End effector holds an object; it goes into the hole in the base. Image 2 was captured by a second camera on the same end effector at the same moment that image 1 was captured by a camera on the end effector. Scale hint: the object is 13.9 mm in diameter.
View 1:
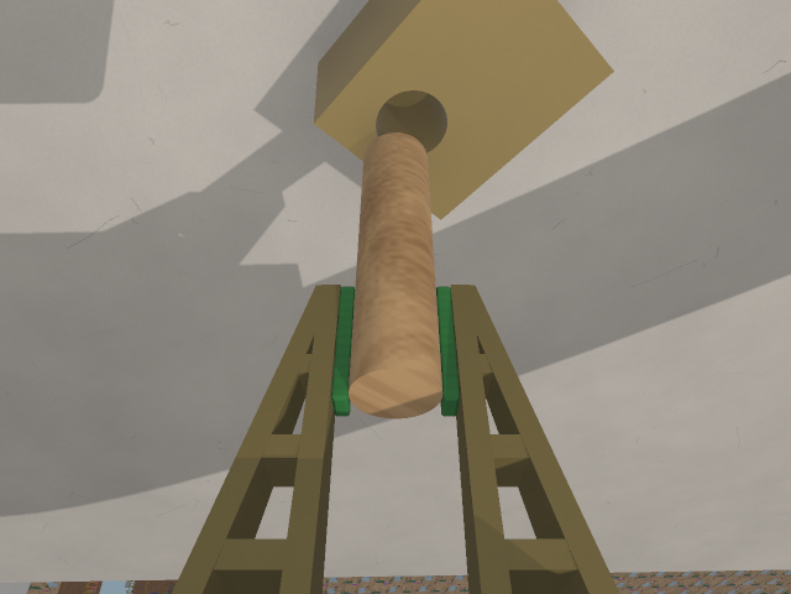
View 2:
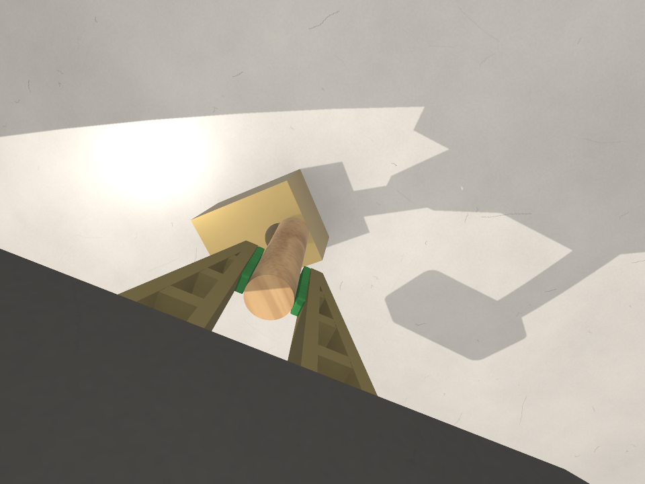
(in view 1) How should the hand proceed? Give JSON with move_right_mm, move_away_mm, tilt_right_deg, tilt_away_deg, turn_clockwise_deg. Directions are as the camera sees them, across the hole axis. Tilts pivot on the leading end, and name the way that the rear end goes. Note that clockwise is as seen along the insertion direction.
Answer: {"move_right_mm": 4.6, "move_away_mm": -5.9, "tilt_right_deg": 4, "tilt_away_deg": -3, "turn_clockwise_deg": 0}
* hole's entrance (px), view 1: (411, 125)
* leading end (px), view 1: (395, 160)
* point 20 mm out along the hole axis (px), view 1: (420, 177)
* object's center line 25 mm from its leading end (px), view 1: (395, 239)
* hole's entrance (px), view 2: (281, 239)
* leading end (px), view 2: (292, 232)
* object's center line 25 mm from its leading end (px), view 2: (285, 253)
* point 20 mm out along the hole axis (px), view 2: (270, 256)
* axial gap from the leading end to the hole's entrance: 3.3 mm
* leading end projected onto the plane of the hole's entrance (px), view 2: (294, 230)
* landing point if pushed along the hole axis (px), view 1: (394, 152)
